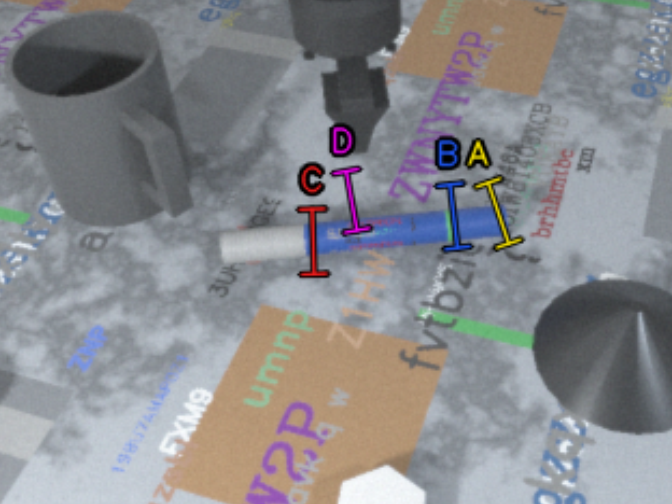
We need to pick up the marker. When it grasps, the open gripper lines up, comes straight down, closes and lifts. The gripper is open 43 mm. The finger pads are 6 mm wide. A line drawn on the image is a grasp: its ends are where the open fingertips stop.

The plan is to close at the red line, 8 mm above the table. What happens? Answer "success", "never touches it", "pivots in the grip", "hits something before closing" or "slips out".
success
